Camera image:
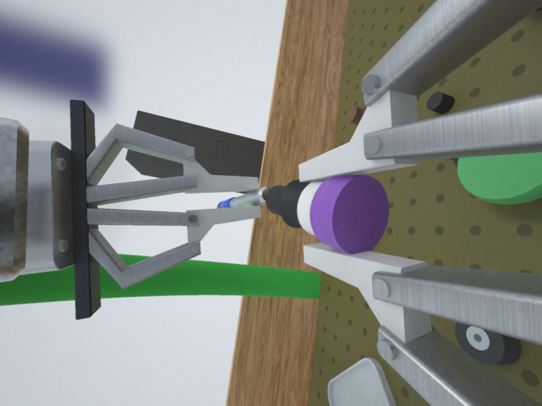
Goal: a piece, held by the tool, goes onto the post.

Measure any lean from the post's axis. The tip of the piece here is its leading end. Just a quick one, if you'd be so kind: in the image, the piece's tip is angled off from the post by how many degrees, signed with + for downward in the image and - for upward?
-12°

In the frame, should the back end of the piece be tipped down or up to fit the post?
up

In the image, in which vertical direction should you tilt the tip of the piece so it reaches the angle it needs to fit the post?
Down

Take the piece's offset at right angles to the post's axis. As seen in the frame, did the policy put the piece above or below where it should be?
Below

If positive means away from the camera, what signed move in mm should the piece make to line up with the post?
+1 mm

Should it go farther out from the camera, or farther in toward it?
Farther out from the camera, 1 mm.
